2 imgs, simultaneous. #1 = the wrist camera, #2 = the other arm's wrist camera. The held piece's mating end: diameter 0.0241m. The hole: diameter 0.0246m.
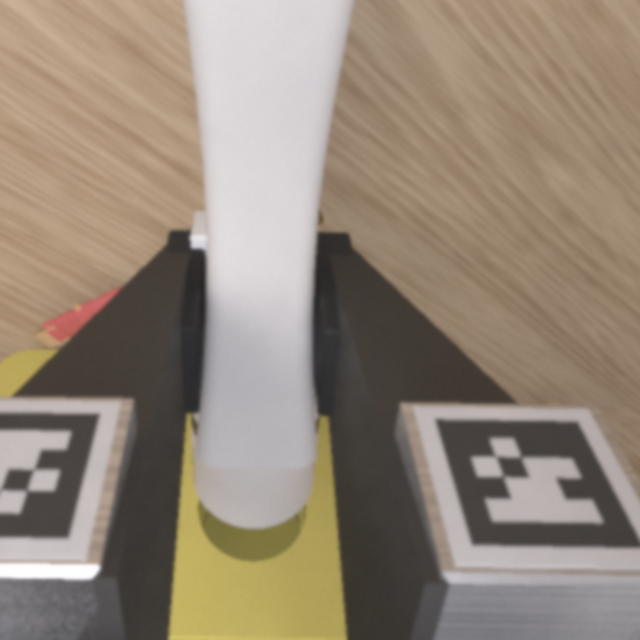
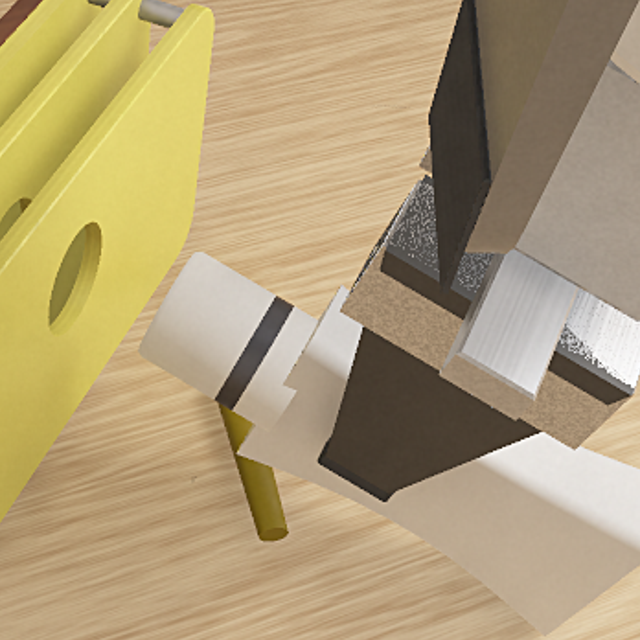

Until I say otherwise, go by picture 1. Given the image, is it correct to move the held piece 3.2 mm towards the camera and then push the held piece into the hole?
Not yet. That move goes the wrong way. Tilt the held piece's back end 14.6 degrees towards the camera, pivoting on its tip. Move the held piece 3.2 mm away from the camera. Then guide it straight in.
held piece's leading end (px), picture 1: [253, 479]
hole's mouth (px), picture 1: [252, 506]
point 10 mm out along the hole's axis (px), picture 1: [252, 486]
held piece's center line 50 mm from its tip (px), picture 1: [258, 274]
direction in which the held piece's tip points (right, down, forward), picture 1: [-0.01, 0.84, 0.55]
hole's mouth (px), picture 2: [75, 279]
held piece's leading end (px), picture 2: [167, 301]
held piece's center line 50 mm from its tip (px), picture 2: [382, 429]
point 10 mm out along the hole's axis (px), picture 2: [119, 296]
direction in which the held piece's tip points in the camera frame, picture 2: [-0.86, -0.51, 0.01]
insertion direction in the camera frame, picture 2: [-0.91, -0.37, 0.21]
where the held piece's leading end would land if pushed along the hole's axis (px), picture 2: [76, 268]
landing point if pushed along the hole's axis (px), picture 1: [252, 520]
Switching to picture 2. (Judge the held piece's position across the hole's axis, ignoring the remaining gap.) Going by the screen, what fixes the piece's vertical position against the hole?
Bring it lower
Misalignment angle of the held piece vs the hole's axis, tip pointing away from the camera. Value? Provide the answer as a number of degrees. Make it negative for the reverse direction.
-10.5
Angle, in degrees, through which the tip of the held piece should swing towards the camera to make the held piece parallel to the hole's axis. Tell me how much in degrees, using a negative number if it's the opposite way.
-10.5
